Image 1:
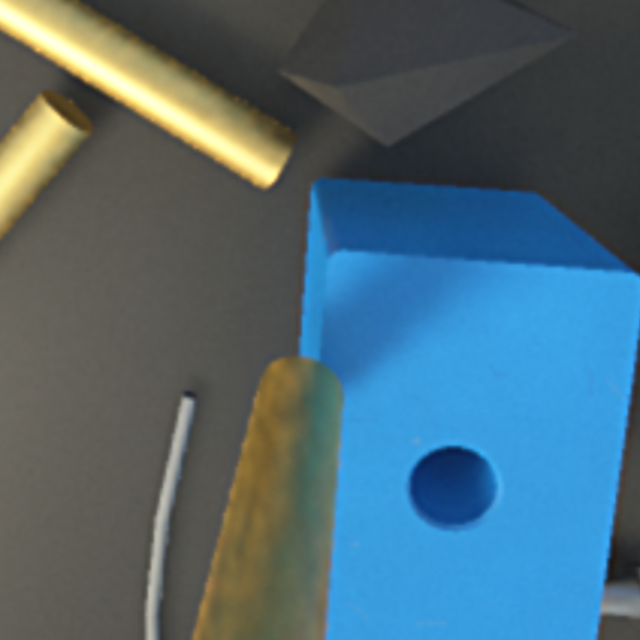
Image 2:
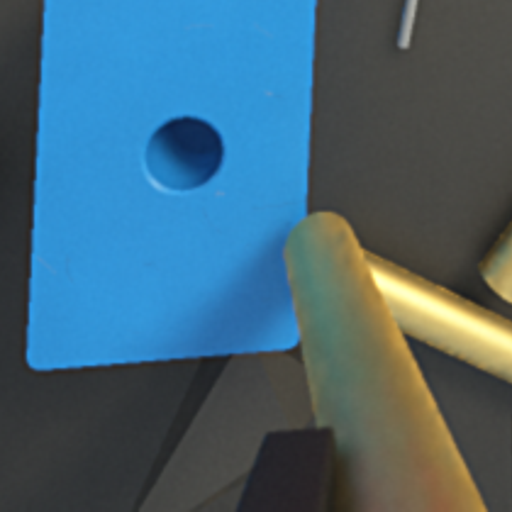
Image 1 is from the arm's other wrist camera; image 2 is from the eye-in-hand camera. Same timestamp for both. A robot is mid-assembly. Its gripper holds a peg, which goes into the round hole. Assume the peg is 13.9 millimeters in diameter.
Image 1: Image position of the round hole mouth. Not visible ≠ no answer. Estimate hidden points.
(454, 488)
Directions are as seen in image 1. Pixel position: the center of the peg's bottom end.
(300, 394)
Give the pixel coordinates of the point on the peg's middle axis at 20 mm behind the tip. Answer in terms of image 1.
(286, 479)
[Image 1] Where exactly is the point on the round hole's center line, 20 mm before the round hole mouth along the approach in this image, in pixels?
(487, 579)
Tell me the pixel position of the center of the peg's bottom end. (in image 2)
(319, 247)
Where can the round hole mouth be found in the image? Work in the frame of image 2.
(183, 155)
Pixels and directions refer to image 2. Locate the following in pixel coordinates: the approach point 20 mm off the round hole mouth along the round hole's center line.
(158, 198)
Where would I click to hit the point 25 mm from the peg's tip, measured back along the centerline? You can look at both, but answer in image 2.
(340, 312)
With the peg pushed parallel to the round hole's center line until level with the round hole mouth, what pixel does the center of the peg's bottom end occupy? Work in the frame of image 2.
(319, 235)
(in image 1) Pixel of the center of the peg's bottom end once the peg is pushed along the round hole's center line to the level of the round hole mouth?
(299, 378)
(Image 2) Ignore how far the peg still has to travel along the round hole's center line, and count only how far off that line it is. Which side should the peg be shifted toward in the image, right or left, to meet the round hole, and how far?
Left, 30.5 mm
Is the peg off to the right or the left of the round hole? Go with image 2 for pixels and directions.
It's off to the right.
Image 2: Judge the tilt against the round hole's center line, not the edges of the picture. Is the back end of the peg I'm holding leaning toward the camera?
Yes.
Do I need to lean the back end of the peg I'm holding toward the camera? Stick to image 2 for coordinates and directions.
No.
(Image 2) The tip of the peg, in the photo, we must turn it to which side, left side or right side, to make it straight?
right
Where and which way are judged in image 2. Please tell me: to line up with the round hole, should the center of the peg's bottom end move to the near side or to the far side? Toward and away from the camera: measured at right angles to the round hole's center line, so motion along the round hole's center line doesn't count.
near side
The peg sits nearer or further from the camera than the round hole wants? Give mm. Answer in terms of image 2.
Further, 11.8 mm.
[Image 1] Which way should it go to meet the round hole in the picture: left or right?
Right
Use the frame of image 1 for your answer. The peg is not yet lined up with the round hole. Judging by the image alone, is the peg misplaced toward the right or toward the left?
Toward the left
